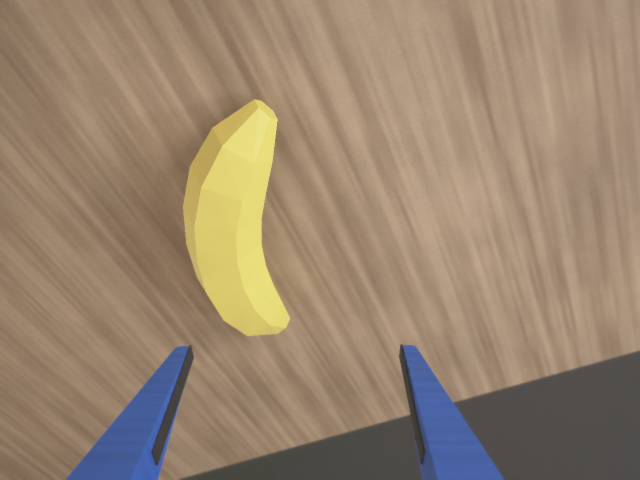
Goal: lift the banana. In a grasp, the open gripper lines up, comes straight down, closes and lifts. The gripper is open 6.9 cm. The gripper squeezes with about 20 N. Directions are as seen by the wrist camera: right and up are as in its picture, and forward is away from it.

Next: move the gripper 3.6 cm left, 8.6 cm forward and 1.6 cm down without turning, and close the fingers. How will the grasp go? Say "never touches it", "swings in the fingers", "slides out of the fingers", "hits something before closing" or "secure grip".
never touches it
